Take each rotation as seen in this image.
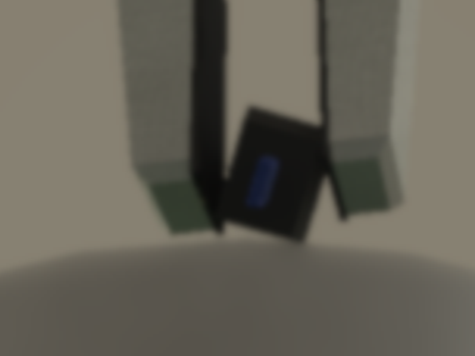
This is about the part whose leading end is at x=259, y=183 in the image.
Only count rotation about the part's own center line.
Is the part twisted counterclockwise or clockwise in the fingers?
Clockwise
